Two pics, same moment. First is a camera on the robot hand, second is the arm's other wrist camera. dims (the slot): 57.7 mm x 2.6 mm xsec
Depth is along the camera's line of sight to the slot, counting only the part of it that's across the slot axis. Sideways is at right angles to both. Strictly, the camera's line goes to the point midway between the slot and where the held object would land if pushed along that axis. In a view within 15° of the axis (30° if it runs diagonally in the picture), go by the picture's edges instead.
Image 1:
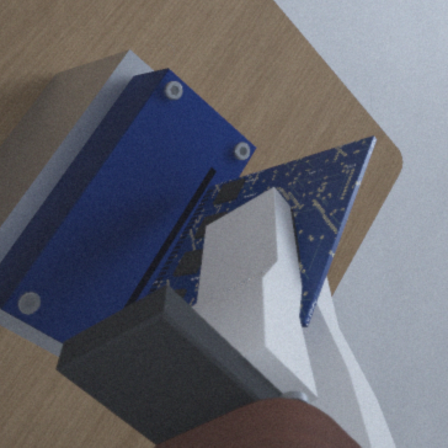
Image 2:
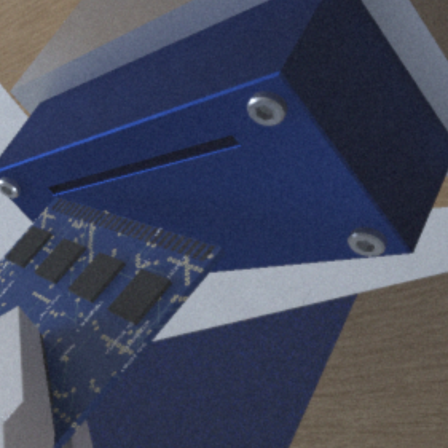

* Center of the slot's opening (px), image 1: [170, 239]
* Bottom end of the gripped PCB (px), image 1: [172, 254]
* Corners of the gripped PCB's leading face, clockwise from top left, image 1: [207, 188], [210, 191], [130, 332], [126, 328]
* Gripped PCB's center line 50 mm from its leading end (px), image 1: [290, 230]
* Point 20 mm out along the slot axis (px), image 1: [200, 248]
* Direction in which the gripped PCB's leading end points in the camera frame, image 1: [-0.66, 0.24, 0.71]
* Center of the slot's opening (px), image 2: [129, 170]
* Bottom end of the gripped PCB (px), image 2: [128, 219]
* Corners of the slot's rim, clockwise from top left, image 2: [46, 188], [231, 135], [239, 145], [53, 195]
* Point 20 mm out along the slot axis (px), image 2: [85, 236]
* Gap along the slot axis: 13 mm
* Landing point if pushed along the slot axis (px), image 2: [156, 176]
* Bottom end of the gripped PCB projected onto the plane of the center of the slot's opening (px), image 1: [154, 247]

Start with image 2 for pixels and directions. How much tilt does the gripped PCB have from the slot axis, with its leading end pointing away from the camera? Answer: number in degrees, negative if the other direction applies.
-16

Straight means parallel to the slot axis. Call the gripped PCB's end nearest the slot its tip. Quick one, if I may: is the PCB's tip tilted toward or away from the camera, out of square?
Toward

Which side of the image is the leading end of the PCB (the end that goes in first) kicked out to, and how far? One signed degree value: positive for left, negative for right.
-8°

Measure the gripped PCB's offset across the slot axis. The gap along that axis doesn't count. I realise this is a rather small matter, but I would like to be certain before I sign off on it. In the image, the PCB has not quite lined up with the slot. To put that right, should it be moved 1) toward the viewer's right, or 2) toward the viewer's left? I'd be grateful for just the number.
2

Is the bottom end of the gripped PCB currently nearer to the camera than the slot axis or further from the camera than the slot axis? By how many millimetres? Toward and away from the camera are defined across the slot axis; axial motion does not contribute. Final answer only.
Nearer, 3 mm

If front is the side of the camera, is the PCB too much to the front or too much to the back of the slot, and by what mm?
Too much to the front, 3 mm.

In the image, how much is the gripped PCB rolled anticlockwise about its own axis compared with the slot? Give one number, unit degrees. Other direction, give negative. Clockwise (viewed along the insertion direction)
-8
